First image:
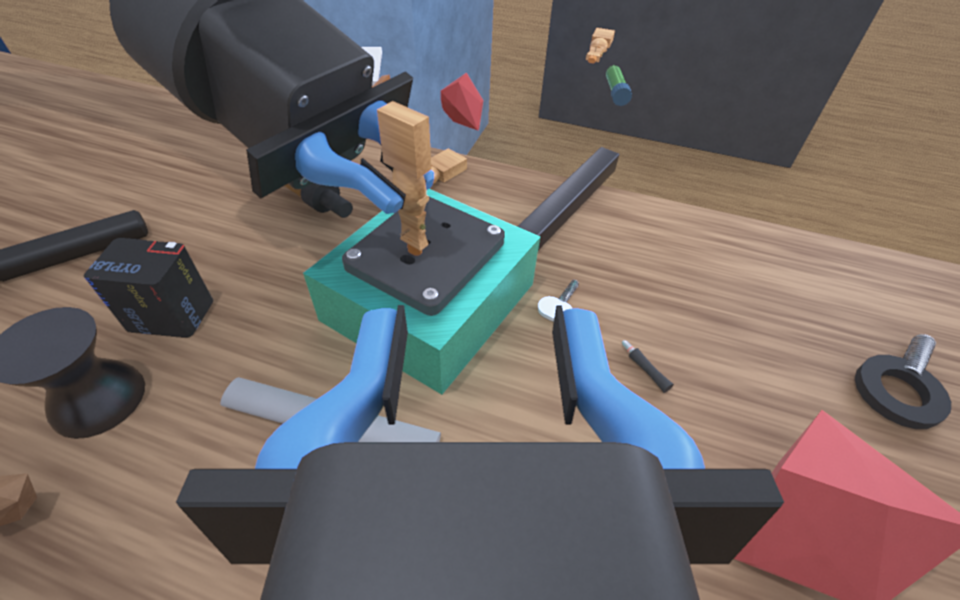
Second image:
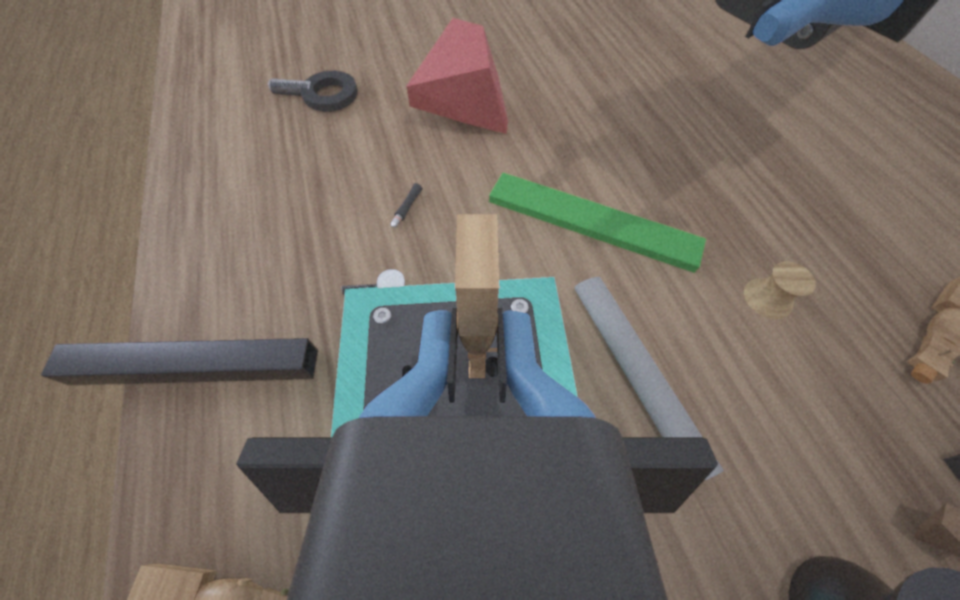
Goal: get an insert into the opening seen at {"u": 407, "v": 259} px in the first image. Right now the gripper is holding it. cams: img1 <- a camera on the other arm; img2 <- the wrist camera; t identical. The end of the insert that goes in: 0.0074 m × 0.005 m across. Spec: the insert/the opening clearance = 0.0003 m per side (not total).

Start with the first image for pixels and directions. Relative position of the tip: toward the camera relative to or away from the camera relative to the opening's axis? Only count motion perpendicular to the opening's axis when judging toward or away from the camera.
Away
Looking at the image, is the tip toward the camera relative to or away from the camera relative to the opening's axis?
Away
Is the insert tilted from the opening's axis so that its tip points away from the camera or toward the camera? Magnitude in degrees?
0 deg
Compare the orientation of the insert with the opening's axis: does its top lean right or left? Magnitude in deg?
0 deg
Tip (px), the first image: [415, 251]
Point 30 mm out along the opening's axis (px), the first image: [402, 208]
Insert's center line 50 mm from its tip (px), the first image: [406, 159]
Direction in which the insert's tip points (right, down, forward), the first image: [-0.03, 0.67, 0.74]
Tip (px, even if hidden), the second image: [477, 366]
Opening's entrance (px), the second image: [493, 366]
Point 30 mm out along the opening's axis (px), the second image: [496, 331]
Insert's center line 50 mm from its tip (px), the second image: [477, 297]
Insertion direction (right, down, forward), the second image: [0.00, 0.48, 0.88]
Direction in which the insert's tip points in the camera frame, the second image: [0.00, 0.48, 0.88]
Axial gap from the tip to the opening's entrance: 1.1 mm
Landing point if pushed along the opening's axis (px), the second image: [477, 367]
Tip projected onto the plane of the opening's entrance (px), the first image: [415, 253]
